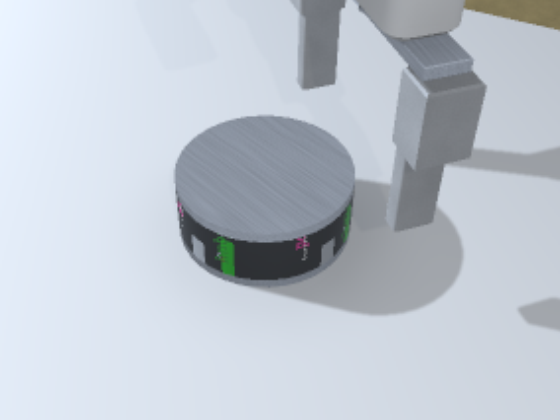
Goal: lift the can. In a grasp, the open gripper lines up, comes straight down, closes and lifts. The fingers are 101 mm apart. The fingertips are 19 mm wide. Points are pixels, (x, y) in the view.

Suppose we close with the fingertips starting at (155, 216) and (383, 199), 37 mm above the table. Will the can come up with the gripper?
No.
